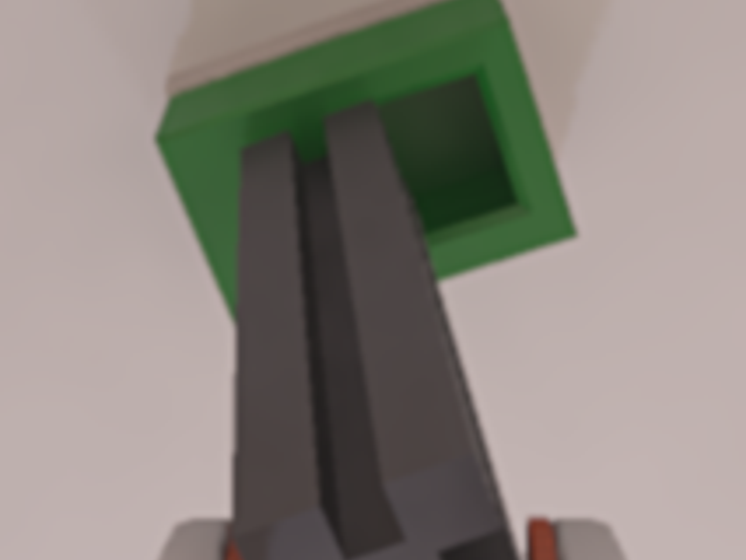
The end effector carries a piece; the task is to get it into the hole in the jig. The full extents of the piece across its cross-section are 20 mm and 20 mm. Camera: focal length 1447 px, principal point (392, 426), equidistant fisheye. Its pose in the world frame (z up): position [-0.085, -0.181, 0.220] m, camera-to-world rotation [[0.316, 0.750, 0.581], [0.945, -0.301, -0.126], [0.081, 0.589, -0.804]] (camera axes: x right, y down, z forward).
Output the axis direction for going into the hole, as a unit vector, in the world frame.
[0.13, 0.00, -0.99]
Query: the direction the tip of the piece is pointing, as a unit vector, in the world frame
[0.13, -0.05, -0.99]
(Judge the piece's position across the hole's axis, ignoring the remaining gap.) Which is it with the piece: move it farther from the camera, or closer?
Move it closer to the camera, 1.3 mm.
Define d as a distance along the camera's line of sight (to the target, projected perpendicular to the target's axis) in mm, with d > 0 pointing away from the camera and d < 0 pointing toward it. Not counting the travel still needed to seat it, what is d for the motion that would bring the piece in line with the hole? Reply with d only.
-1.3
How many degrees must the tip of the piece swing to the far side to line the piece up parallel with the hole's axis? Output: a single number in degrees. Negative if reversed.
-1
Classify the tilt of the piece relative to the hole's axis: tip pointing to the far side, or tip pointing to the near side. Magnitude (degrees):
far side, 1 deg
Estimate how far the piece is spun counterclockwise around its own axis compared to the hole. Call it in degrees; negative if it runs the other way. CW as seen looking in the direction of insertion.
1
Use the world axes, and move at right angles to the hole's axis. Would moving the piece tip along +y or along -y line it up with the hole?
+y
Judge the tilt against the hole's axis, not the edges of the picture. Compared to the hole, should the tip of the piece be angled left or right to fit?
Right.
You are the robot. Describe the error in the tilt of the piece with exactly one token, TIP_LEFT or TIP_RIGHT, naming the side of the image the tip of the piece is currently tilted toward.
TIP_LEFT
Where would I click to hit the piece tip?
(331, 184)
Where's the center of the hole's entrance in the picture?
(428, 165)
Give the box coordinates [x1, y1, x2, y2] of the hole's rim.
[333, 75, 520, 253]
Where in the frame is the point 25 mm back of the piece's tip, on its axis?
(340, 247)
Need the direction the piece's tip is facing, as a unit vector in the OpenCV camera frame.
[-0.09, -0.47, 0.88]
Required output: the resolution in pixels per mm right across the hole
7.0
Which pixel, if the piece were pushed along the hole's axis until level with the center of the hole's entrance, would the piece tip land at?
(331, 183)
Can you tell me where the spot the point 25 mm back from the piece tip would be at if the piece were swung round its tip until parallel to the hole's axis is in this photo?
(331, 249)
